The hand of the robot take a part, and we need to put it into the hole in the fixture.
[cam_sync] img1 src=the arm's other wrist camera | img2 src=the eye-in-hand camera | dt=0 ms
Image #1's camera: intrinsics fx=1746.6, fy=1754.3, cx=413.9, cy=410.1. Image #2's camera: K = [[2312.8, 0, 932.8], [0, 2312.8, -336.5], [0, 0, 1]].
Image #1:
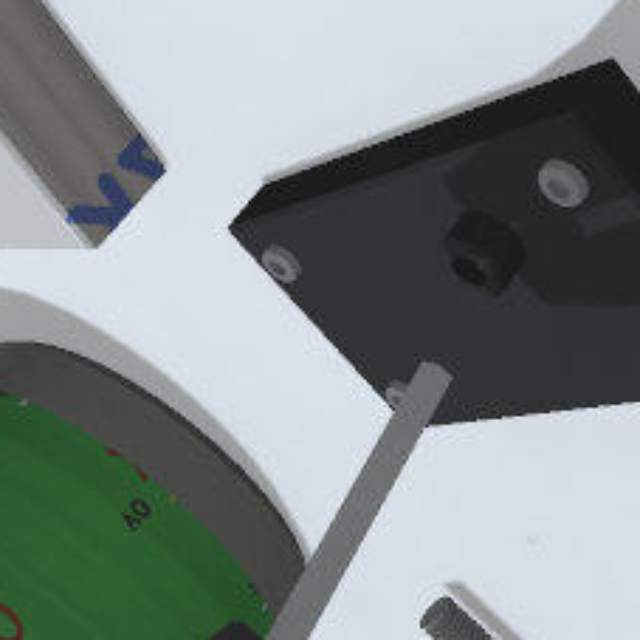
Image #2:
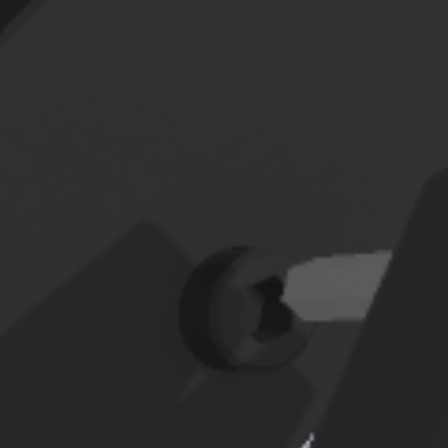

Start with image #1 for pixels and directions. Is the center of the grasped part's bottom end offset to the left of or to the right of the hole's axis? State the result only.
right

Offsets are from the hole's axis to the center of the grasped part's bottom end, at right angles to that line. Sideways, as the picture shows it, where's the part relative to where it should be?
Too far right

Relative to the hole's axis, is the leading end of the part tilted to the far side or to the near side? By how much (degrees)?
0°

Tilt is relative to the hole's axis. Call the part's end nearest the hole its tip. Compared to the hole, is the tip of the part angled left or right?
Left.

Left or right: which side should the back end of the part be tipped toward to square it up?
Left

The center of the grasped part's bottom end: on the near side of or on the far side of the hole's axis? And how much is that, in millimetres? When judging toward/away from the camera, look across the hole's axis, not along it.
far side, 0.5 mm
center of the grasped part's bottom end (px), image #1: [436, 371]
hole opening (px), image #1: [468, 272]
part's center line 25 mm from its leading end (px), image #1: [302, 612]
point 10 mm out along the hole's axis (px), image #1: [408, 351]
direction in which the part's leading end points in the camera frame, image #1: [0.44, -0.79, 0.42]
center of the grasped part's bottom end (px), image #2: [308, 289]
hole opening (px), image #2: [268, 310]
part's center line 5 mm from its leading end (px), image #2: [346, 287]
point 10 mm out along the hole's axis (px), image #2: [354, 313]
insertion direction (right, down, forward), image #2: [-0.69, 0.18, 0.71]
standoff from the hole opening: 9.7 mm
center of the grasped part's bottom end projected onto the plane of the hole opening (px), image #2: [226, 287]
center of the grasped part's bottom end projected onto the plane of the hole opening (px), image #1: [493, 294]

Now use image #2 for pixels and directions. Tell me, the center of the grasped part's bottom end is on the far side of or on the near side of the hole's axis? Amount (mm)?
near side, 2.8 mm

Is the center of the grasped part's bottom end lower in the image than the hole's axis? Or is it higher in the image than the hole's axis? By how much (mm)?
higher, 1.2 mm

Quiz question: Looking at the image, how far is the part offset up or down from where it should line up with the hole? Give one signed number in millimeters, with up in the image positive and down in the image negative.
+1.2 mm
